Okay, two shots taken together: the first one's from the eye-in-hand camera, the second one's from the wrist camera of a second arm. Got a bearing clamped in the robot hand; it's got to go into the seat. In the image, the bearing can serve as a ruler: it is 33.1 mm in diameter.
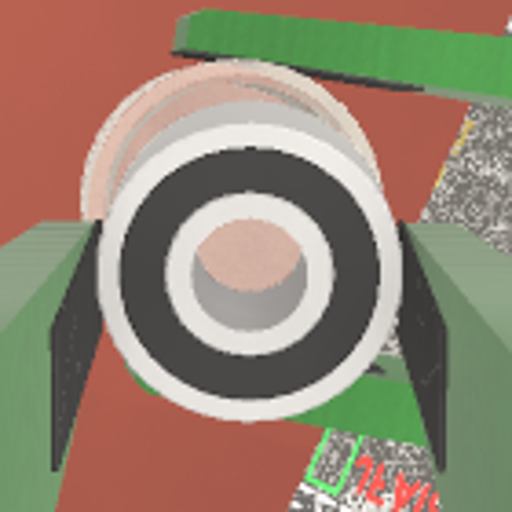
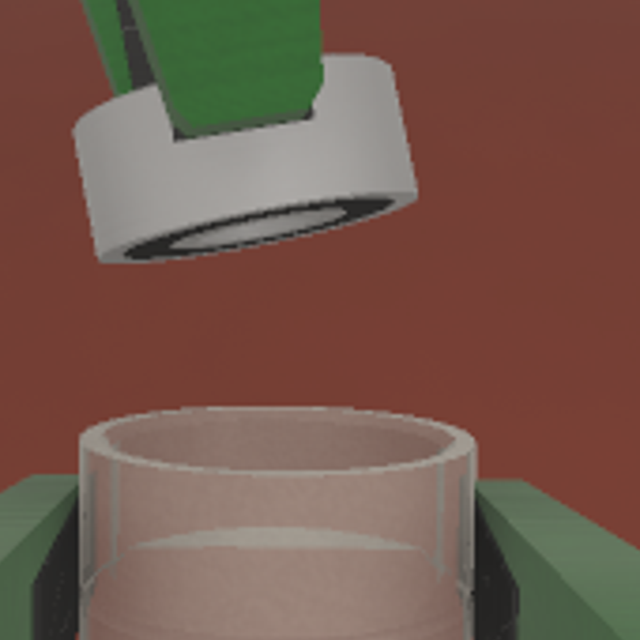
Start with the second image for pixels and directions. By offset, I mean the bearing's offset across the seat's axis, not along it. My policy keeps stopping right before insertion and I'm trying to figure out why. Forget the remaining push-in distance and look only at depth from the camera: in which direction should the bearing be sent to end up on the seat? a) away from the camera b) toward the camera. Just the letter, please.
b
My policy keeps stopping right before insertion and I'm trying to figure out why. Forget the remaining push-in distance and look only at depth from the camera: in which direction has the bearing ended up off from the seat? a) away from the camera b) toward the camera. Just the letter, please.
a
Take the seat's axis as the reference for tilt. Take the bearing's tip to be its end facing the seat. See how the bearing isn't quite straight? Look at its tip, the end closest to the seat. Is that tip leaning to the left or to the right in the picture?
Right
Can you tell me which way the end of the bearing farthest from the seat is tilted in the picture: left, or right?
Left
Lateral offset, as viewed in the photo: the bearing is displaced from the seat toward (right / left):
Left
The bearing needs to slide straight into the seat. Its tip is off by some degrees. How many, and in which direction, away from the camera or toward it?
8 degrees, toward the camera.
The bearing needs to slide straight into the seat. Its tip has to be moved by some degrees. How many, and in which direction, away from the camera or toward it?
8 degrees, away from the camera.
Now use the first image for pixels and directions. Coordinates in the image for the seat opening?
(238, 209)
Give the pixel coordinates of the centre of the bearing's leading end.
(249, 239)
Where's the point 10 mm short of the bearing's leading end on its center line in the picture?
(249, 265)
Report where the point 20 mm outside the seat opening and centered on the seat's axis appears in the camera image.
(264, 222)
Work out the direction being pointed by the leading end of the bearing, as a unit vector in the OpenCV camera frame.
[0.00, -0.12, 0.99]
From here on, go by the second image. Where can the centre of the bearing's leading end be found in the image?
(259, 229)
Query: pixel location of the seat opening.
(278, 435)
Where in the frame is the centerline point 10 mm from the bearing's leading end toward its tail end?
(239, 134)
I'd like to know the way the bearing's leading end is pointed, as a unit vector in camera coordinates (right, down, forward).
[0.20, 0.98, -0.07]
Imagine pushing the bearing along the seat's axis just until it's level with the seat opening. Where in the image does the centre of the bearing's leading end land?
(256, 433)
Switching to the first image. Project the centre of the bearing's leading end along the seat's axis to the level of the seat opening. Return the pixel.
(224, 224)
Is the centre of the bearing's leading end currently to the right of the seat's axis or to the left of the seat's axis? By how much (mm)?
left, 1.9 mm
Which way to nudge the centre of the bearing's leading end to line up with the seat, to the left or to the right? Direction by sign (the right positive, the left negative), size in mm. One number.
1.9
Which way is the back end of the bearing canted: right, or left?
It's canted left.
